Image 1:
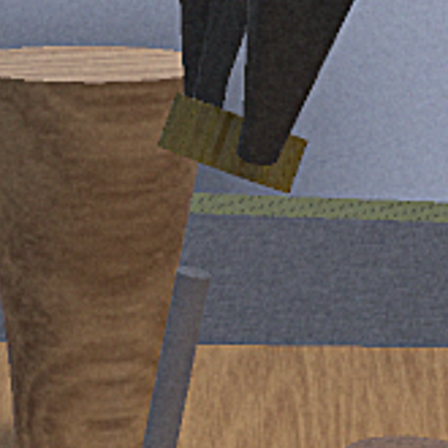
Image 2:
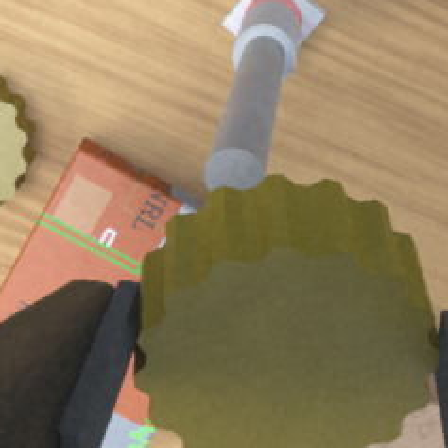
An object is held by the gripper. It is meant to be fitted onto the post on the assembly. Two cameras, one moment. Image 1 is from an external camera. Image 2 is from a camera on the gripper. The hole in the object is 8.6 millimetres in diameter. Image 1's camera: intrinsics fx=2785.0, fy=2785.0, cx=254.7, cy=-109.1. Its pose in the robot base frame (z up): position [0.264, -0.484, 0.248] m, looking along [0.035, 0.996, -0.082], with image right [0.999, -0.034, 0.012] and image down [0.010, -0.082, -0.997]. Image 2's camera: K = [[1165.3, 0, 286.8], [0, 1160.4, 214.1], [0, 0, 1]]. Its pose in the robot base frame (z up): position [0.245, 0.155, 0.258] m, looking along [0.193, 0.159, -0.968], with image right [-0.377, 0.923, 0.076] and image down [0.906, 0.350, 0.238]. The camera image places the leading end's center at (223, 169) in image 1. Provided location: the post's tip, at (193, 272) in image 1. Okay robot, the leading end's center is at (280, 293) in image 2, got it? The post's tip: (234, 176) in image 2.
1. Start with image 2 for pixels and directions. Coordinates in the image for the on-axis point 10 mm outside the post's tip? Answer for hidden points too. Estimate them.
(227, 203)

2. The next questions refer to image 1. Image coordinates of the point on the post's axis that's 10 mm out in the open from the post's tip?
(201, 232)

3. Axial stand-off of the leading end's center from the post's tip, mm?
23.8 mm

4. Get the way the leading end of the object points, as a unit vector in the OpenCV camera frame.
[-0.34, 0.94, -0.07]

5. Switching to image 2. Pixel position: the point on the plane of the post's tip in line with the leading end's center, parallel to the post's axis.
(289, 218)

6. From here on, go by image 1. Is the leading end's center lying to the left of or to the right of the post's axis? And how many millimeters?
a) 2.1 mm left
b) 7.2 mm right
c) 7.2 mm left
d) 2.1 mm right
d

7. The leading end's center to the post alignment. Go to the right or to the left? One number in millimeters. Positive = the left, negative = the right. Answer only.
2.1

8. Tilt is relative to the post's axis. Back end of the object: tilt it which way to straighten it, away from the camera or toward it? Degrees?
Toward the camera, 12°

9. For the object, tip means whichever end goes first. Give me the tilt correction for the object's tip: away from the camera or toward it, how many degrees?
Away from the camera, 12°

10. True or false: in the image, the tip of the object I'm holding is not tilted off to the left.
False

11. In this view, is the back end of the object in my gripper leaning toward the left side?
No

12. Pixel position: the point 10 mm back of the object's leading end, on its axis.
(237, 130)

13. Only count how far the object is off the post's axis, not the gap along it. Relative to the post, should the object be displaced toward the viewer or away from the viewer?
Toward the viewer

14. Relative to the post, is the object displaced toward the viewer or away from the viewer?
Away from the viewer

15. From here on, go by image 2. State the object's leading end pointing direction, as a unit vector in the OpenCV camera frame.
[-0.07, -0.57, 0.82]

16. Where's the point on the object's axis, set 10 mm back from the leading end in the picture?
(286, 348)

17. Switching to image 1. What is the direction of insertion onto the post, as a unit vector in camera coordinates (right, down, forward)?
[-0.19, 0.97, 0.13]

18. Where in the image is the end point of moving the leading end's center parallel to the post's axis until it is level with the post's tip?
(204, 263)
